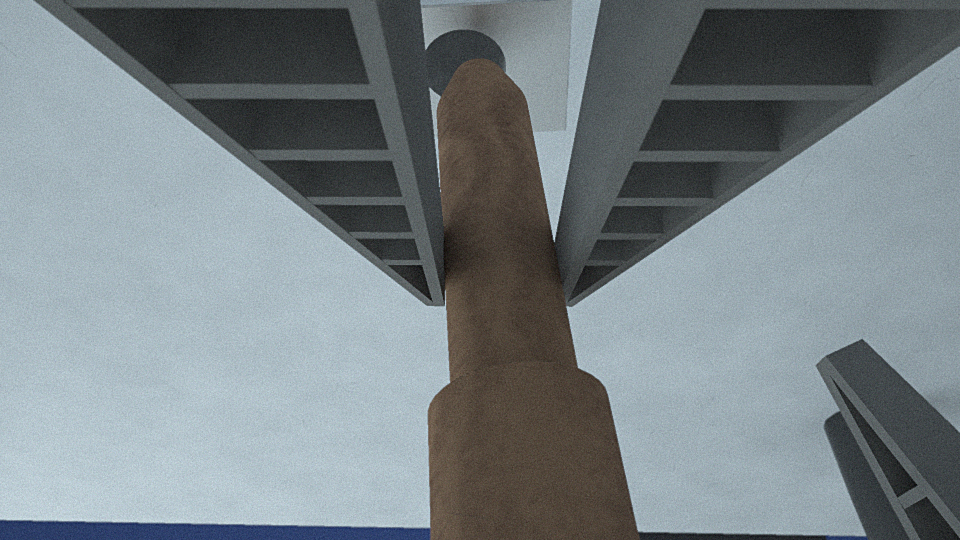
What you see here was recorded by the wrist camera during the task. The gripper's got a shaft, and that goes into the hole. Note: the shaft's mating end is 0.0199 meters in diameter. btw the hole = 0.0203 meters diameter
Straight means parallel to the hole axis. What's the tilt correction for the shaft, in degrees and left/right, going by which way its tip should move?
3° right
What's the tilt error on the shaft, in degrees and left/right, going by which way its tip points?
3° left
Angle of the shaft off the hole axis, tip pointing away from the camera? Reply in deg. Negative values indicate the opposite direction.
0
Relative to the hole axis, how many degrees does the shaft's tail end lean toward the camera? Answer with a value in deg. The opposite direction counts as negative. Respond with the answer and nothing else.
0
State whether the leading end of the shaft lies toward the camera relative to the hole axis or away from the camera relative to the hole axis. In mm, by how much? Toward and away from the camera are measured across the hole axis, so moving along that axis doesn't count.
Toward, 3 mm
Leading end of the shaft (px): (478, 81)
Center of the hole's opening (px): (464, 67)
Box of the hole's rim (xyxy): [421, 29, 505, 102]
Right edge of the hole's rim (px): (506, 67)
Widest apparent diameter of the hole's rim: 84 px
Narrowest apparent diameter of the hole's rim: 73 px
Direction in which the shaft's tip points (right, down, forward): [-0.07, -0.76, 0.65]
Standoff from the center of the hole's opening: 10 mm
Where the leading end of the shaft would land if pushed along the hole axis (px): (478, 56)
